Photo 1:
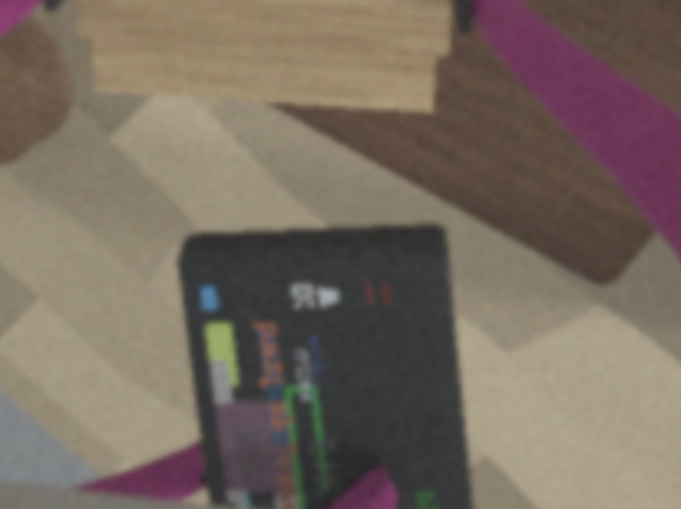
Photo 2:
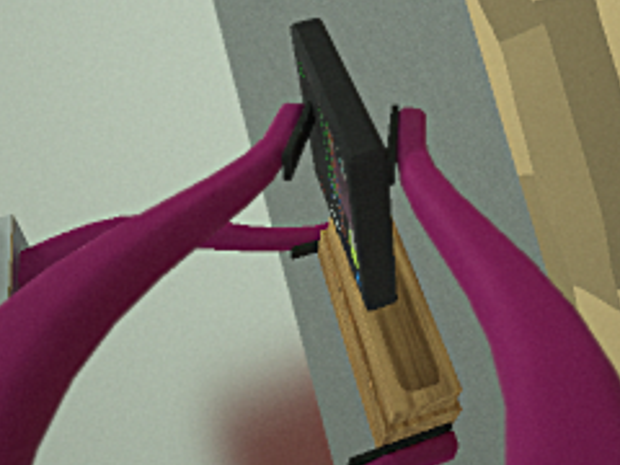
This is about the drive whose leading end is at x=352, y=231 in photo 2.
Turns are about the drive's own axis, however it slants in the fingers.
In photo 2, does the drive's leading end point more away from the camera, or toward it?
Away

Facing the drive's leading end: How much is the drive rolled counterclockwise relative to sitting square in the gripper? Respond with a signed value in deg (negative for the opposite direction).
-24

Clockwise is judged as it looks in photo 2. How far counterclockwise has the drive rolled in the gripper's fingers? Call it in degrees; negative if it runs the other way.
+24

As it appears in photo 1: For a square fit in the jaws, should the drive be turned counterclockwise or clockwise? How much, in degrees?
Counterclockwise, 24°
